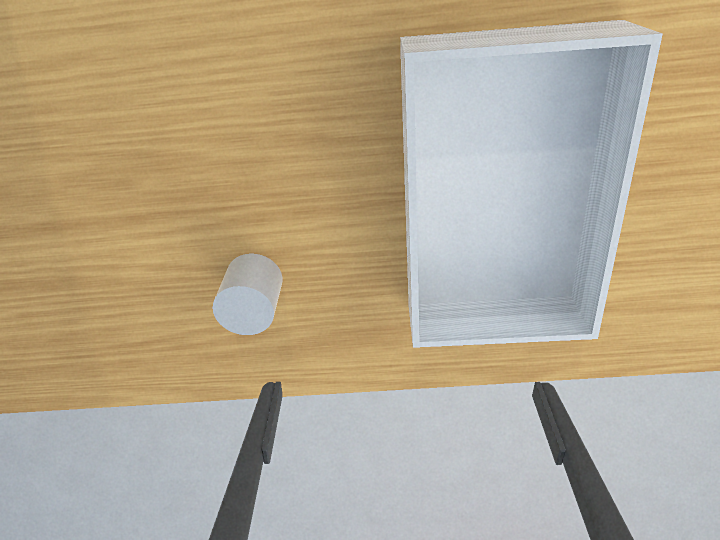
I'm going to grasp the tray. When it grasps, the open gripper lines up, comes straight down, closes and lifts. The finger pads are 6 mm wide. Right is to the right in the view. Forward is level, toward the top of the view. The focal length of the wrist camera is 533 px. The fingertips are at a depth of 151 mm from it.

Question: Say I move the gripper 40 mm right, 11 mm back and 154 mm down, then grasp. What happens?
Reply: It's held firmly, and lifts cleanly.
